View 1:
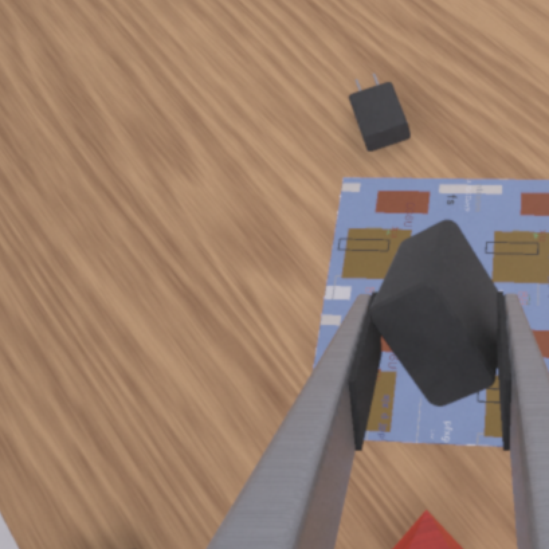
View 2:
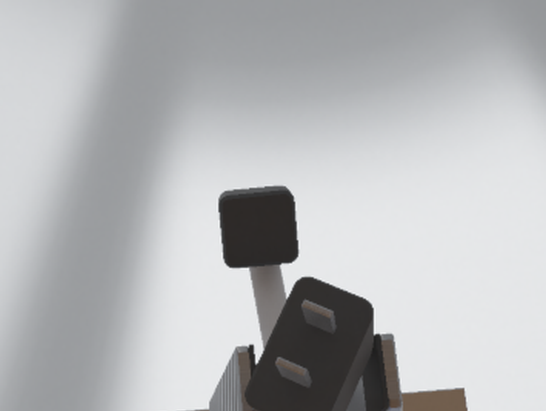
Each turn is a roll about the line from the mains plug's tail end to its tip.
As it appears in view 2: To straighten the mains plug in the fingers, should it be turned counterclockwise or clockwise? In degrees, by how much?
Counterclockwise, 30°

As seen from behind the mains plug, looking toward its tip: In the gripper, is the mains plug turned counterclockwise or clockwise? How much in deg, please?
Counterclockwise, 30°
